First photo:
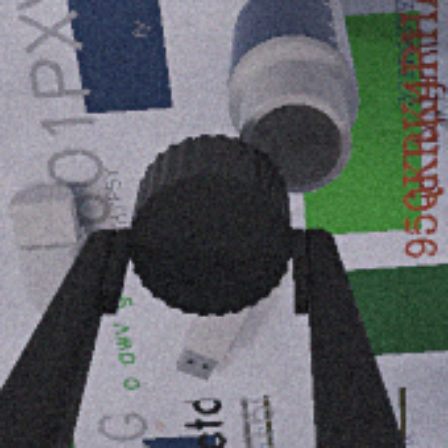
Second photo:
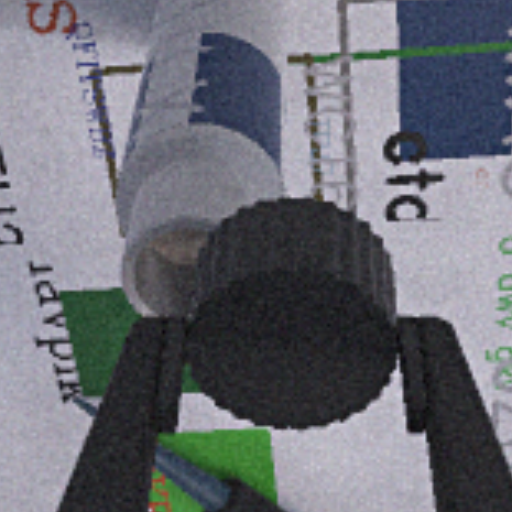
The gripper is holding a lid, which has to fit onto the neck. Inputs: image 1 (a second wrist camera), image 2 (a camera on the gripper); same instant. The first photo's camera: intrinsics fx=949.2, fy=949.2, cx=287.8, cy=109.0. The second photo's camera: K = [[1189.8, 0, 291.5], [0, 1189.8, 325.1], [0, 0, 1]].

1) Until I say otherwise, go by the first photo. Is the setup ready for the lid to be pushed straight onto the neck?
Not yet. Tilt the lid's rear end 2° away from the camera, pivoting on its leading end. Move the lid 15 mm right and 7 mm towards the camera. Then guide it straight on.
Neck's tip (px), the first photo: (295, 145)
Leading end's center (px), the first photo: (213, 202)
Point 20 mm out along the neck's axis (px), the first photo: (298, 199)
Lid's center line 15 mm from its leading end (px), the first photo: (210, 245)
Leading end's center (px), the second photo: (294, 279)
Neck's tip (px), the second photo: (192, 278)
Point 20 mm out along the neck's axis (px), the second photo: (182, 363)
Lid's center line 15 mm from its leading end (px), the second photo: (291, 349)
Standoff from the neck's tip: 10 mm
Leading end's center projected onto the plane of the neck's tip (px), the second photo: (294, 241)
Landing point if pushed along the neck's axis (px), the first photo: (216, 177)
